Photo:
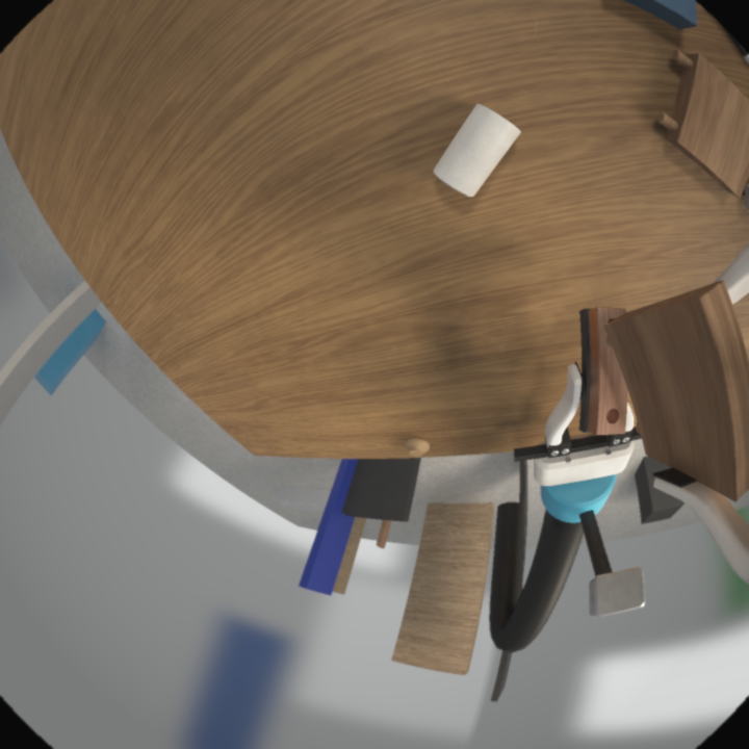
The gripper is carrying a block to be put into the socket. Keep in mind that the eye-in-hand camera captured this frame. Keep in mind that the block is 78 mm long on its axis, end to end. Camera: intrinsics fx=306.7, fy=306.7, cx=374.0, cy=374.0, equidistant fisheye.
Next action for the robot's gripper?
Twist the block 25° clockwise, as seen from its back end. Shift the block 6.1 mm up in the image and 3.4 mm closer to the camera. Then slide it straight in.

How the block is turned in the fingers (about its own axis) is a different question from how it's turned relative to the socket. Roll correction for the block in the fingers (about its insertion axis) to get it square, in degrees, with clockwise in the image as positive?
25°

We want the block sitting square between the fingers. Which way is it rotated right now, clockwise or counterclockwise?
Right now it's rotated counterclockwise, by 25°.
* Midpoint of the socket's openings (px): (614, 371)
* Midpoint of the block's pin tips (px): (628, 384)
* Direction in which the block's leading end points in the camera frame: [0.26, -0.02, 0.97]
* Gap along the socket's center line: 10.2 mm
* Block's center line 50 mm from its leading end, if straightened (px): (690, 391)
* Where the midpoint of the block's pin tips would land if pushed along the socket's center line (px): (619, 383)
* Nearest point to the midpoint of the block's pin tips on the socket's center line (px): (623, 371)
